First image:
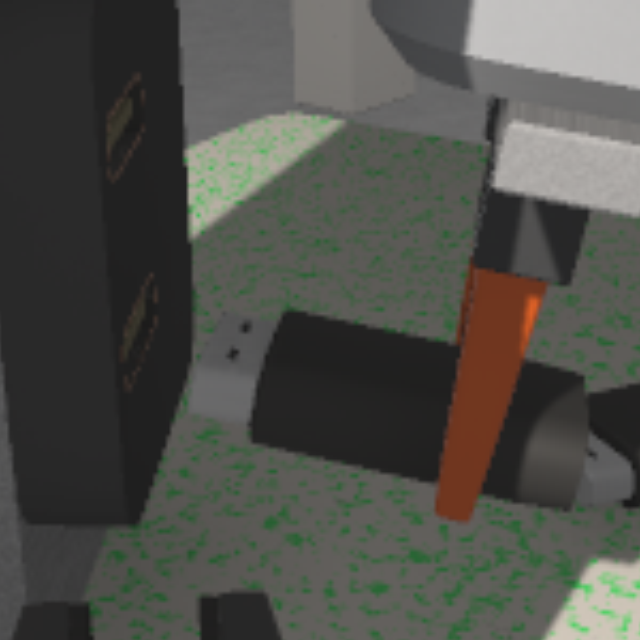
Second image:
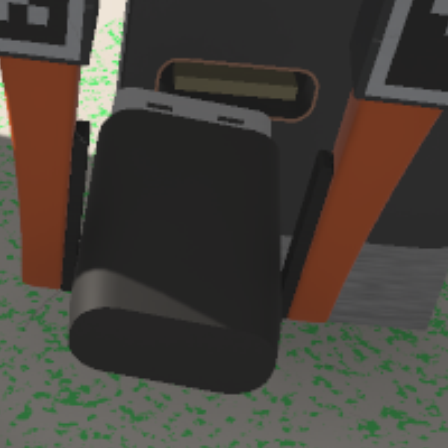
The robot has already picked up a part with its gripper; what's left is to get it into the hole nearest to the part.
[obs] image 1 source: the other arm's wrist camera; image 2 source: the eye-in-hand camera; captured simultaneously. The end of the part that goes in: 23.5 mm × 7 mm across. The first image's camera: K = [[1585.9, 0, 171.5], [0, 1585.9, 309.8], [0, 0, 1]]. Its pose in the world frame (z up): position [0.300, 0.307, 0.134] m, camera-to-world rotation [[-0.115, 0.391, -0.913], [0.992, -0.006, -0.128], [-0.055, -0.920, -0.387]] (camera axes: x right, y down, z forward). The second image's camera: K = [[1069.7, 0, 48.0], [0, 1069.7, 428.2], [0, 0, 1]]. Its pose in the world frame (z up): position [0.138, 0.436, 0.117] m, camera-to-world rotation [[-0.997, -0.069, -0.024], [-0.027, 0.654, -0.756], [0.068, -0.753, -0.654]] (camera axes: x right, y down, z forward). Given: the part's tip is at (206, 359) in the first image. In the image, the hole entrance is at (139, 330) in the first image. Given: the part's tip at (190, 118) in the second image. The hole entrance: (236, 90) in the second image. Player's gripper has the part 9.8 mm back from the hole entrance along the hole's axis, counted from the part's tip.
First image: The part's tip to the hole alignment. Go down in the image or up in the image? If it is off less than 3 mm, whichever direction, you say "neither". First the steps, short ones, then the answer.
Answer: Leading end at (206, 359), hole at (139, 330)
Gap along the axis ≈ 9.8 mm
Pushed straight in, it lands at (130, 358)
Its miss has a component of 28.5 px down in the image
Scale that way ≈ 7.64 px/mm
Offset = 28.5 / 7.64 = 3.7 mm
Answer: up

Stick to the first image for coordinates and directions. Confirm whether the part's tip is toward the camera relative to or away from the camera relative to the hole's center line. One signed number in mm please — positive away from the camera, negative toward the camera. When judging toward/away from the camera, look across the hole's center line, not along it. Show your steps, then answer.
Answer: The first image: leading end at (206, 359), hole at (139, 330)
The second image: leading end at (190, 118), hole at (236, 90)
Let g be the gap along the axis, d the offset away from the first image's camera, and s the offset downward in the first image
s ≈ 3.7 mm
In the first image it looks 8.5 mm out along the axis: 0.98 g + 0.18 d = 8.5
In the second image it looks -7.1 mm across the axis (right is positive): 0.72 d - 0.69 s = -7.1
Solving: g = 9.8 mm, d = -6.3 mm
Answer: -6.3

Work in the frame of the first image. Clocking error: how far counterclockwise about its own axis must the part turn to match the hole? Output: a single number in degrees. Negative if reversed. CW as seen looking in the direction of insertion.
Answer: +4

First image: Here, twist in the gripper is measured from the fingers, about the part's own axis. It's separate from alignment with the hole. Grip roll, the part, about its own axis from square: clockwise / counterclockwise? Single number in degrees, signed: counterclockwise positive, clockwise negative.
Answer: -4

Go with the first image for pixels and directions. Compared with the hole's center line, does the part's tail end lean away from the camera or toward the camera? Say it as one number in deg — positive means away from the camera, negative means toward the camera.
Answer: +2

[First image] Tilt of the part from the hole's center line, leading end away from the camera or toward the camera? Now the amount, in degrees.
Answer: toward, 2 degrees
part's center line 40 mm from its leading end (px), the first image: (518, 427)
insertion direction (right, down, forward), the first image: [-0.99, -0.01, 0.16]
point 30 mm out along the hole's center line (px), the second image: (252, 183)
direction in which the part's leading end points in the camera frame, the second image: [0.13, -0.78, 0.61]
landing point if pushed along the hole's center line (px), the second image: (188, 90)
